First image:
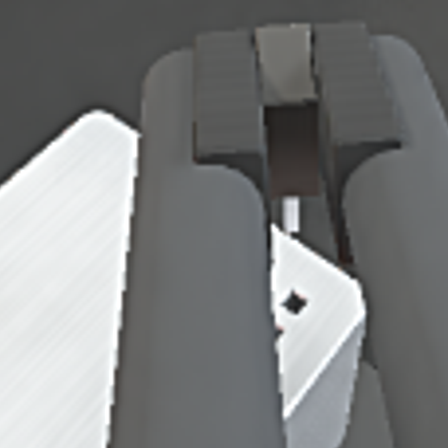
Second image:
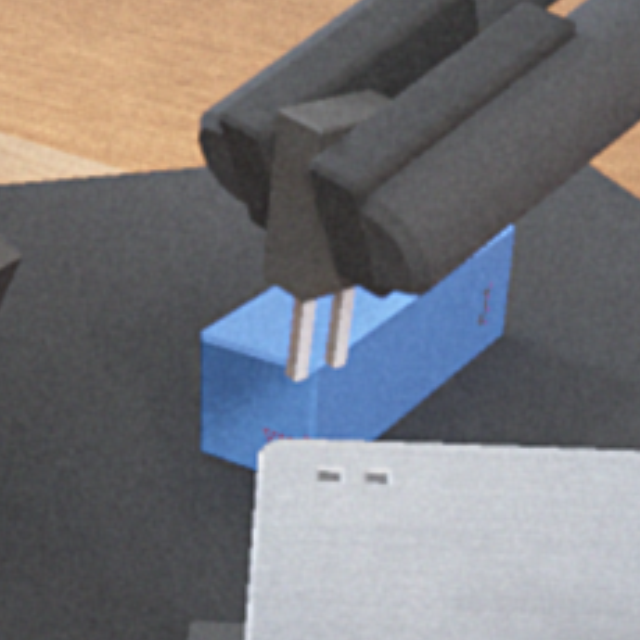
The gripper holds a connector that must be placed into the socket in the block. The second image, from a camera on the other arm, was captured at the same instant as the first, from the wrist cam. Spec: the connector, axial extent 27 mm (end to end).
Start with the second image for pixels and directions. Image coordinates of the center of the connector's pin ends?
(315,369)

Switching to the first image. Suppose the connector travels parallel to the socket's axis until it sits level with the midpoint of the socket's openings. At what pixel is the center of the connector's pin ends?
(283,276)

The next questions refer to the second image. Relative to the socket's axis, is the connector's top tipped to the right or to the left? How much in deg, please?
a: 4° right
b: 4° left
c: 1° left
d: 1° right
a

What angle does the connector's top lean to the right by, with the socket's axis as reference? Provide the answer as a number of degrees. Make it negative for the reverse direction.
4

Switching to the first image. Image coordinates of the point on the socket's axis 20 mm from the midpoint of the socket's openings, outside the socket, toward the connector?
(292,219)

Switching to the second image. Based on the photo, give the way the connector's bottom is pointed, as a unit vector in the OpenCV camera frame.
[-0.08, 0.81, 0.58]

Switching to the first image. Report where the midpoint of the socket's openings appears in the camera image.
(282,316)

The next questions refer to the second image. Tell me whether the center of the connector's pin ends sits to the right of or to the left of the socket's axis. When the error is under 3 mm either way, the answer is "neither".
left

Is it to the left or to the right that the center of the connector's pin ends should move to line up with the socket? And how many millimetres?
right, 4.6 mm

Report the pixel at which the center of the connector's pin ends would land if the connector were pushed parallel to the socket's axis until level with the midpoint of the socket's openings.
(309,489)

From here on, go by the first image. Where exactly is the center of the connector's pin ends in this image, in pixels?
(289,208)

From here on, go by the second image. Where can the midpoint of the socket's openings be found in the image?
(353,475)

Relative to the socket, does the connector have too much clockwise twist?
No.

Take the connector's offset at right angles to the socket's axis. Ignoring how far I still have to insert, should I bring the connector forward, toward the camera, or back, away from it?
I should bring it back.

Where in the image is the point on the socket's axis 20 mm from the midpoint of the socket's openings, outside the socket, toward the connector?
(364,303)

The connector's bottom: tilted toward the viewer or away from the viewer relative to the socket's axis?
away

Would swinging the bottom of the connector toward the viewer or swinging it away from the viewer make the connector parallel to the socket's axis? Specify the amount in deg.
toward, 3°

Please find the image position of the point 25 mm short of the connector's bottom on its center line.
(345,129)

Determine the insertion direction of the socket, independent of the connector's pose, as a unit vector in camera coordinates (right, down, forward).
[-0.01, 0.84, 0.54]

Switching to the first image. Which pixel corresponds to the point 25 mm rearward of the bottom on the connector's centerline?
(285,73)

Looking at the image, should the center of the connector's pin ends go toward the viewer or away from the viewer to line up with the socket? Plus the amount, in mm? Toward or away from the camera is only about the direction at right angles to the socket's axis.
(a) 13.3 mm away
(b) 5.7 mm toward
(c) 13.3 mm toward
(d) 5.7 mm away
b

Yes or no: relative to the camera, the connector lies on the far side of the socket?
Yes
